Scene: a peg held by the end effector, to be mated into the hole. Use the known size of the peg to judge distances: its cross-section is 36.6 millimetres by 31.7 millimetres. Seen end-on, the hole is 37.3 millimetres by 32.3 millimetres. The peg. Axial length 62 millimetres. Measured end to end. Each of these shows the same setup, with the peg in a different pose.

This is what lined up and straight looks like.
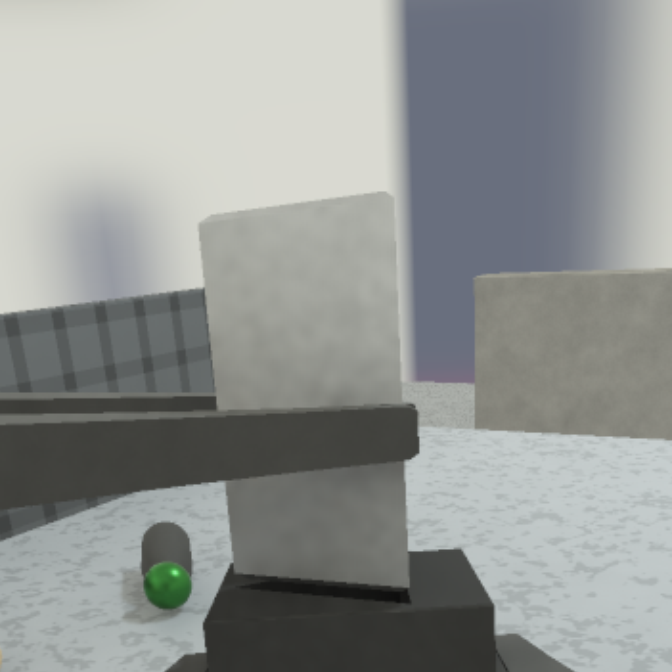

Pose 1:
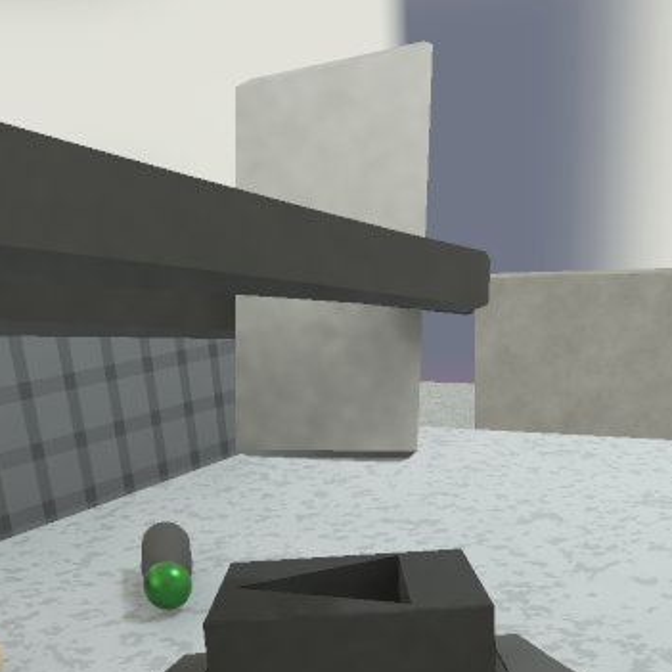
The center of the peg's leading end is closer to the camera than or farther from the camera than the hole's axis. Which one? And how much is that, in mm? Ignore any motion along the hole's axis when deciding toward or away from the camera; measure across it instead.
1 mm farther
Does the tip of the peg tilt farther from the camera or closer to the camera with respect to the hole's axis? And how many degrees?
8° closer
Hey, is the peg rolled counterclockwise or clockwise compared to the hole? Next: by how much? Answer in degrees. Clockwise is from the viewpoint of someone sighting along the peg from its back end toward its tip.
0°
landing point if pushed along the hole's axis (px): (358, 578)
